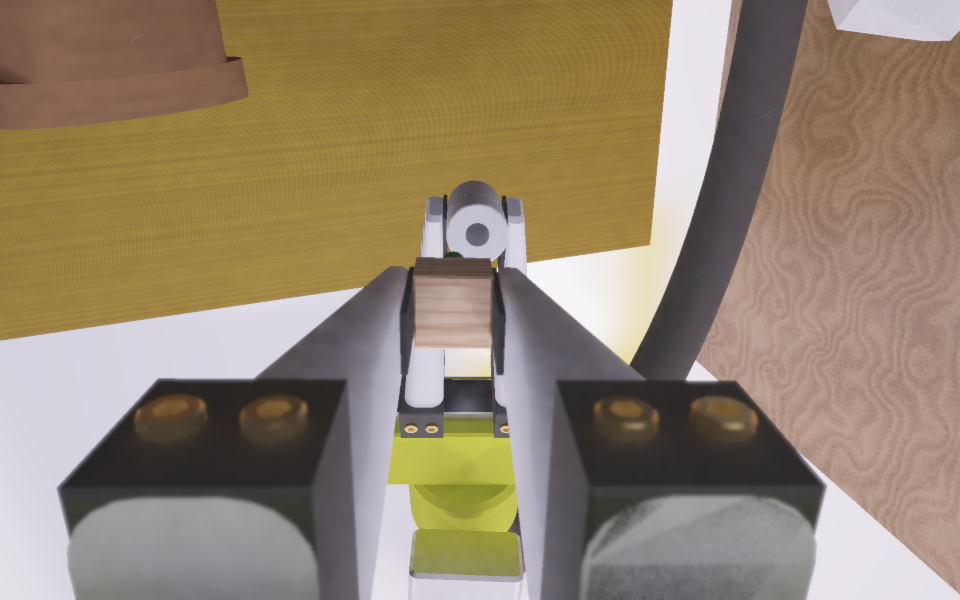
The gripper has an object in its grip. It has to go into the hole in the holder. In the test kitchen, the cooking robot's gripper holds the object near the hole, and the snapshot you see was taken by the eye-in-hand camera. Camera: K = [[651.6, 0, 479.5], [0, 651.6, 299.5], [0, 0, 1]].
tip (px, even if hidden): (453, 261)
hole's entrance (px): (477, 234)
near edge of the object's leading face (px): (452, 253)
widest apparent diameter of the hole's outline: 24 px
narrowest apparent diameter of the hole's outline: 23 px
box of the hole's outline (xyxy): [465, 223, 489, 246]
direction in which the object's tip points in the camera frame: [-0.03, -0.35, 0.94]
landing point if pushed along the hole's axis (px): (453, 244)
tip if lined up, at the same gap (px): (479, 250)
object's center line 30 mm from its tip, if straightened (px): (453, 302)

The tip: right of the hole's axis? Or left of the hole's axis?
left

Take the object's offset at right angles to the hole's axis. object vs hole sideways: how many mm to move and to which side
7 mm, right

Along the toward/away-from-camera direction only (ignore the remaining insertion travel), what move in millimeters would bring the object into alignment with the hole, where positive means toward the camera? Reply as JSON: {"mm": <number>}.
{"mm": 3}

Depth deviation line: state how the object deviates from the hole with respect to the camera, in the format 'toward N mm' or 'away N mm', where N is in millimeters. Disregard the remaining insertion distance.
away 3 mm

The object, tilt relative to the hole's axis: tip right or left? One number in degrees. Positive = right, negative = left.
0

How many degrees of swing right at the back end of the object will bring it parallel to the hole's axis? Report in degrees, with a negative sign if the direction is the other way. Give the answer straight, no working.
0
